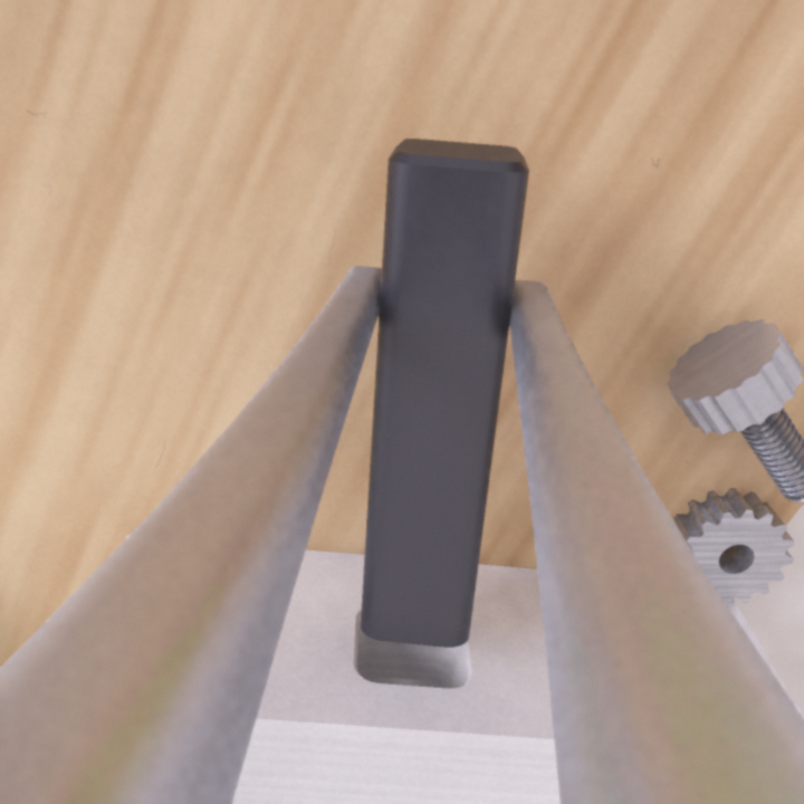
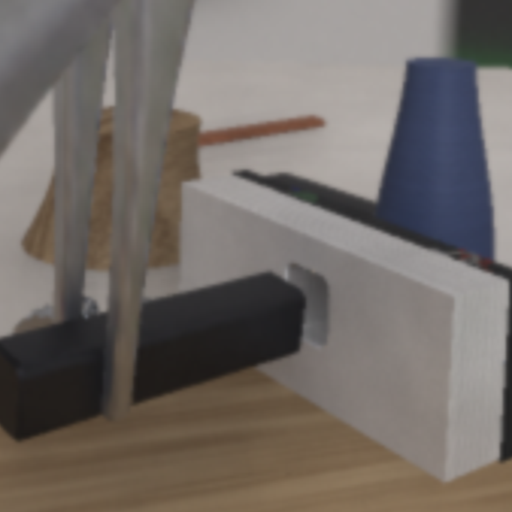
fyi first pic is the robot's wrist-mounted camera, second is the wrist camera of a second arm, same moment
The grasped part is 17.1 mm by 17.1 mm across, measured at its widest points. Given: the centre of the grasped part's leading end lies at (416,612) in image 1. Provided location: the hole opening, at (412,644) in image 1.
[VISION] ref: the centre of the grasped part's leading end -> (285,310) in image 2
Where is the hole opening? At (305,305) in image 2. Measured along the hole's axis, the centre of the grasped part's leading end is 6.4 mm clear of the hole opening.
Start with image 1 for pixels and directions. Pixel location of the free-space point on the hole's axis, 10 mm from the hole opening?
(419,595)
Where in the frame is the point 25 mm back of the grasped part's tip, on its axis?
(429,478)
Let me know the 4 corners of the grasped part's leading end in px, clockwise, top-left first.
(375,580), (462,589), (462,649), (365,638)
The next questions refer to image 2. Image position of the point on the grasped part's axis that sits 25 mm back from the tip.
(200,334)
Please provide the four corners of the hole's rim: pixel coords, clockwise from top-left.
(286,261), (328,281), (325,350), (284,328)
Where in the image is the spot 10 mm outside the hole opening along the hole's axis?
(273,313)
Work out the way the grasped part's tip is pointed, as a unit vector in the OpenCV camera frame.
[0.71, -0.04, 0.70]
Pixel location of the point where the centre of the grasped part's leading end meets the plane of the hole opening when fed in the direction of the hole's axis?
(305,305)
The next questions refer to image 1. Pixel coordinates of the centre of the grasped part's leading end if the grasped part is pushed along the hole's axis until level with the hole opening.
(411,644)
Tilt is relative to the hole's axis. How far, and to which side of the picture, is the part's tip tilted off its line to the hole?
3° to the right
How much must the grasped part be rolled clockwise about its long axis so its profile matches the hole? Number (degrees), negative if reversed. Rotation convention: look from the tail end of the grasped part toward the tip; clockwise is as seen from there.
-5
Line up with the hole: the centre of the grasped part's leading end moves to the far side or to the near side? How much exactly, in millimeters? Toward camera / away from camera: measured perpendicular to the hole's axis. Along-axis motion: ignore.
0.0 mm
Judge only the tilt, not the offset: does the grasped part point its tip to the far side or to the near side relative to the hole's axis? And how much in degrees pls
0 deg
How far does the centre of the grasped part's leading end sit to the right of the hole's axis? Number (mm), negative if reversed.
-0.1
